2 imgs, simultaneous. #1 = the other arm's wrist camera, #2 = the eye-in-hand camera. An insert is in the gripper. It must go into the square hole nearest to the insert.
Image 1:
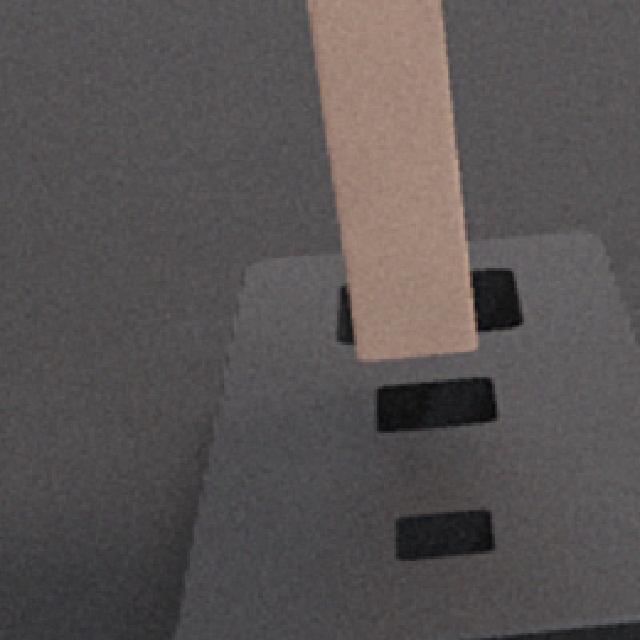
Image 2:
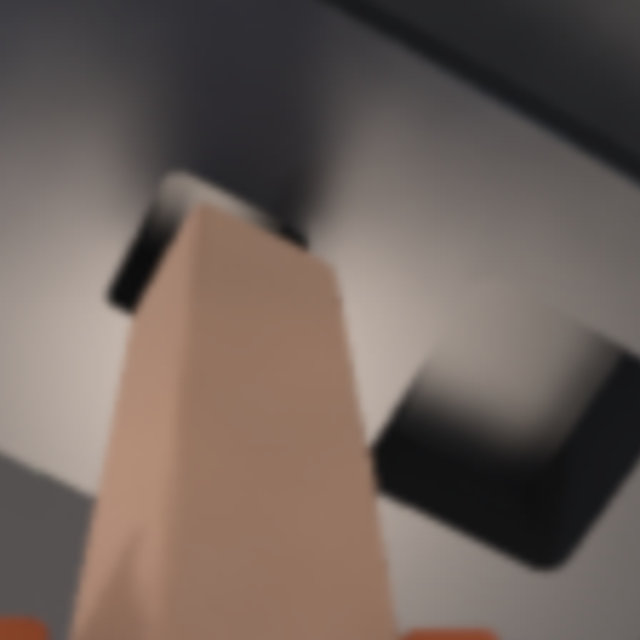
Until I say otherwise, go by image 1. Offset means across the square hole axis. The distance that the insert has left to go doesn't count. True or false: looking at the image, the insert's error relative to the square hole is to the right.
False
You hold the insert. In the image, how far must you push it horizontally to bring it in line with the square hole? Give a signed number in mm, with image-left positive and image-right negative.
-1.6 mm
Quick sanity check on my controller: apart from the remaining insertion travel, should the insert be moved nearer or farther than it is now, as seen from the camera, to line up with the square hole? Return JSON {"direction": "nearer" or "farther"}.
{"direction": "nearer"}
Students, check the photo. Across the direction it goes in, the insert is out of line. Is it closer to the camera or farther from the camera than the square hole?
Farther
